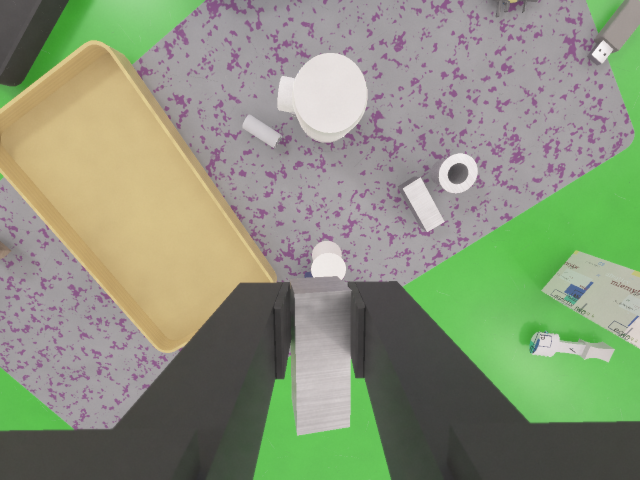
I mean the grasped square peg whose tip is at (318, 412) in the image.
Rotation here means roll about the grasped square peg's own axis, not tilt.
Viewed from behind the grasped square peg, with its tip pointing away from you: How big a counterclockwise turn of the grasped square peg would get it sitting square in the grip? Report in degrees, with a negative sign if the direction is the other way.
-11
